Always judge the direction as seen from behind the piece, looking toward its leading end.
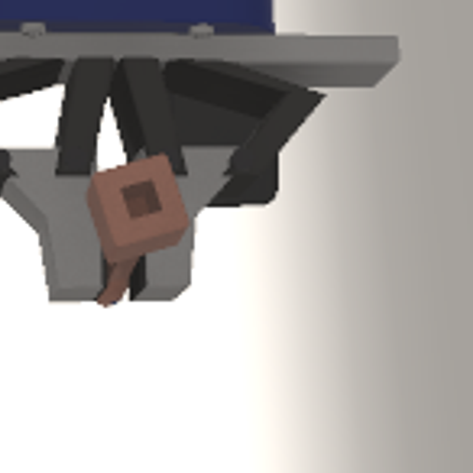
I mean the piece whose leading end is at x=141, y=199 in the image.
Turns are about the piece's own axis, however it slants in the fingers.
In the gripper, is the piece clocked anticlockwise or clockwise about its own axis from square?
Clockwise
